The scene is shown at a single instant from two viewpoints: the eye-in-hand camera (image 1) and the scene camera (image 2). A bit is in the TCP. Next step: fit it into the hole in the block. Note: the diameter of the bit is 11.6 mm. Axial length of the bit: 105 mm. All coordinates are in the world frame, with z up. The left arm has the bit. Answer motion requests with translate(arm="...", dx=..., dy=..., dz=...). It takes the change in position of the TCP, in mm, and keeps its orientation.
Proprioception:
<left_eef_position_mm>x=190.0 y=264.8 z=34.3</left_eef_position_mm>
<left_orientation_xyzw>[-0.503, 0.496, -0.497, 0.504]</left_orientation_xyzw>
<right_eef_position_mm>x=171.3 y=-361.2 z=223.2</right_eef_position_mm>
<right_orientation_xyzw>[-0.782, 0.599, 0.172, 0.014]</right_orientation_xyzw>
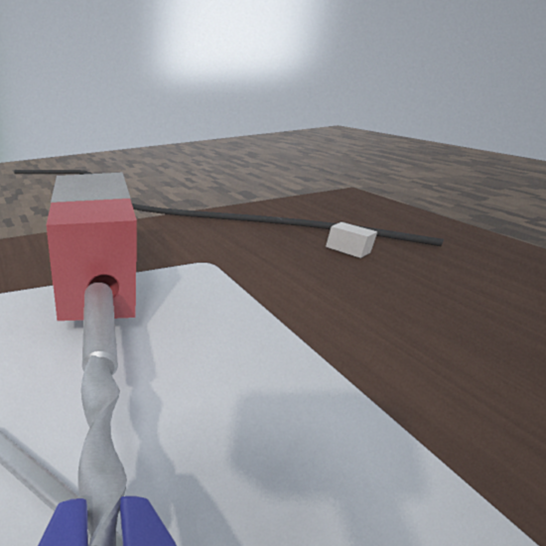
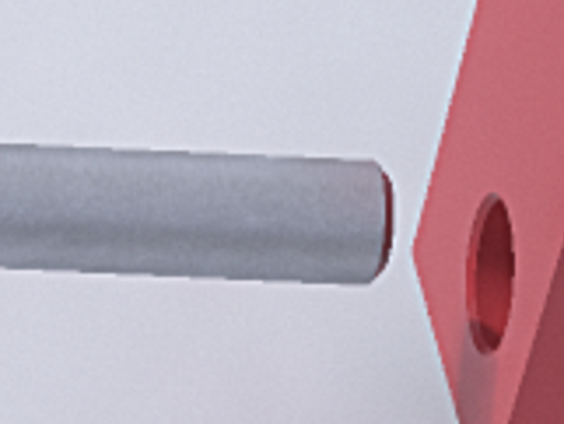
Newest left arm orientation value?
[-0.503, 0.496, -0.497, 0.504]
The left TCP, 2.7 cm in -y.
translate(arm="left", dx=0.0, dy=-27.0, dz=0.0)
